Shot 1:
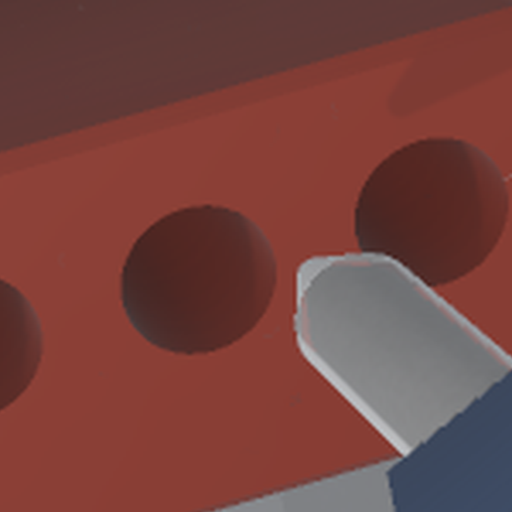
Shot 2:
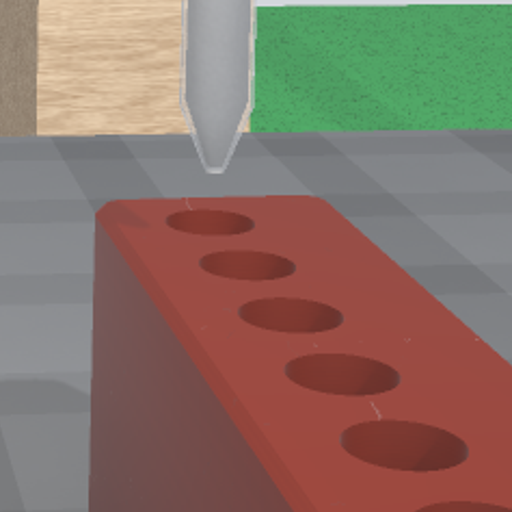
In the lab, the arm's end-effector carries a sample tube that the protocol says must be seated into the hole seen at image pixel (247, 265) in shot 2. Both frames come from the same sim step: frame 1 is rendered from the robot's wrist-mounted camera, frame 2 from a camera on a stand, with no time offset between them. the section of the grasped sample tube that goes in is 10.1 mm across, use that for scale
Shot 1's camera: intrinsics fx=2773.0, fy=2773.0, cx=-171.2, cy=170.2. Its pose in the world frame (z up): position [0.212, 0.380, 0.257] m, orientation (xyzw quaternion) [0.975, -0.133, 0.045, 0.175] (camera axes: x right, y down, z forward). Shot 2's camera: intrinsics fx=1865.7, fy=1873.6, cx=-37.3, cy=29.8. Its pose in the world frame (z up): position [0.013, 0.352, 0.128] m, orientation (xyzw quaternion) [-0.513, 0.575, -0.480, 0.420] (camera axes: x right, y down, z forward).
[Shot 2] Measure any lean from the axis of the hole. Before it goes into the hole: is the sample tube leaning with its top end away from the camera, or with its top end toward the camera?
away
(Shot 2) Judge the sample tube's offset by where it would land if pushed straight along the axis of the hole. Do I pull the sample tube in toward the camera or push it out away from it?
Pull it in toward the camera, 5.8 mm.
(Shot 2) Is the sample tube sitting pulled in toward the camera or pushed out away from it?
Pushed out away from the camera, 5.8 mm.
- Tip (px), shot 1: [312, 273]
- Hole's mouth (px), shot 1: [198, 280]
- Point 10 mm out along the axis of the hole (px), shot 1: [231, 326]
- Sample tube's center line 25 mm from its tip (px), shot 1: [449, 399]
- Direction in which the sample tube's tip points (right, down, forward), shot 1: [-0.22, -0.32, 0.92]
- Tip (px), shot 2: [214, 171]
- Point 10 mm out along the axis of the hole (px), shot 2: [249, 193]
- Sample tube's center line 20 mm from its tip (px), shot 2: [218, 26]
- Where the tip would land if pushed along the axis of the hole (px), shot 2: [211, 250]
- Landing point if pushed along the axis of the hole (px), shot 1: [272, 223]
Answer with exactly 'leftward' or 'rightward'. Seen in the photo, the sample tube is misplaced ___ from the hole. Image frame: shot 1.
rightward
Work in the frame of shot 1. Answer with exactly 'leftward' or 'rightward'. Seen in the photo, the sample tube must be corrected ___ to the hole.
leftward
